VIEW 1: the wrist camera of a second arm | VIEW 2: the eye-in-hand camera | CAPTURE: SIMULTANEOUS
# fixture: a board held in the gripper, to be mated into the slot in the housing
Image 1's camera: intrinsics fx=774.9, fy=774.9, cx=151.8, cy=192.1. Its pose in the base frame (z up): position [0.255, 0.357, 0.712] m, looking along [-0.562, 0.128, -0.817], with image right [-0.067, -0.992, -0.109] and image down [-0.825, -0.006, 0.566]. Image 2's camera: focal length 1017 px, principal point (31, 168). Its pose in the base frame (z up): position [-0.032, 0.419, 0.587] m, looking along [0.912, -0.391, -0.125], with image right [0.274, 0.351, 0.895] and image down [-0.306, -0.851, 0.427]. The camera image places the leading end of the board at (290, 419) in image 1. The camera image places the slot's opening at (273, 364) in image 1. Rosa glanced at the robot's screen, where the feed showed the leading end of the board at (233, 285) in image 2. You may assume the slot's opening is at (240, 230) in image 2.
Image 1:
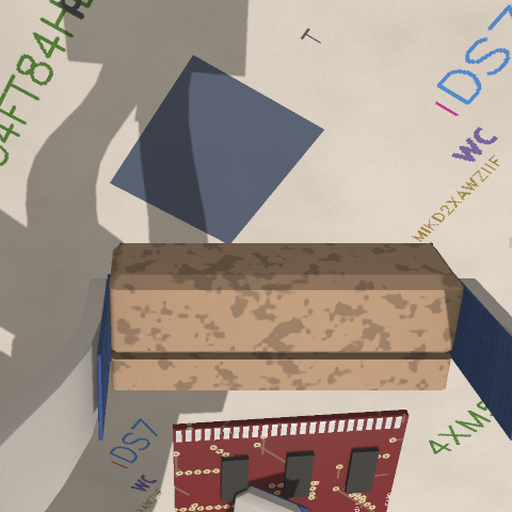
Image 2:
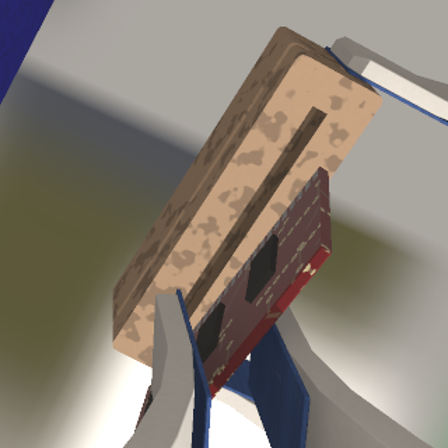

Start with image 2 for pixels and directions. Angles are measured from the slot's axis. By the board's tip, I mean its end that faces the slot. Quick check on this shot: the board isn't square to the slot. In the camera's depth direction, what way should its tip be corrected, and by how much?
Toward the camera, 6°

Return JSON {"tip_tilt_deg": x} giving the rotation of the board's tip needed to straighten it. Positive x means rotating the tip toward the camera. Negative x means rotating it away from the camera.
{"tip_tilt_deg": 6}

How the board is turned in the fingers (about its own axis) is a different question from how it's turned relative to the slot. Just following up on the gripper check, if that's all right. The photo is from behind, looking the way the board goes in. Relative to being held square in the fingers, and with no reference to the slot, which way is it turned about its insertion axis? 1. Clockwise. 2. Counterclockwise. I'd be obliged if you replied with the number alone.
1

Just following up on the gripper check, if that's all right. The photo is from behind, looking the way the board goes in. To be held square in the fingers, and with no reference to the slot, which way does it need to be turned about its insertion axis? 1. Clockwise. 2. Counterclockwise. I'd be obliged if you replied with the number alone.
2

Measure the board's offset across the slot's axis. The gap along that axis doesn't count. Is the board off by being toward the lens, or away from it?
Away from the lens, 3 mm.

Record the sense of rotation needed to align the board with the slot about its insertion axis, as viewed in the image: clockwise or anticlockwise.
anticlockwise

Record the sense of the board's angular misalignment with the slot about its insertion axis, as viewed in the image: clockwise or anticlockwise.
clockwise

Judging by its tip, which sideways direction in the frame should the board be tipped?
Left

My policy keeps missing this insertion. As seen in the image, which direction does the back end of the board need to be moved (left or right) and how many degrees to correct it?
Right, 9 degrees
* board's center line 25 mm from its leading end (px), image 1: (283, 492)
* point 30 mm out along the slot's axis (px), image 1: (264, 479)
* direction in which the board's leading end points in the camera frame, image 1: [-0.03, -0.83, -0.56]
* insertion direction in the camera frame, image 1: [0.00, -0.92, -0.40]
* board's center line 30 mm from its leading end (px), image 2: (217, 368)
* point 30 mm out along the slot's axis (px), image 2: (262, 311)
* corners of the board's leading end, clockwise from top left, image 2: (317, 168), (326, 174), (157, 390), (149, 384)
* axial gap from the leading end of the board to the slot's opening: 14 mm
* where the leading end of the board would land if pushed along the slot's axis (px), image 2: (225, 249)
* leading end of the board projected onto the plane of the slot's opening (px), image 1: (295, 363)

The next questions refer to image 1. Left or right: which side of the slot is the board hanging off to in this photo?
right
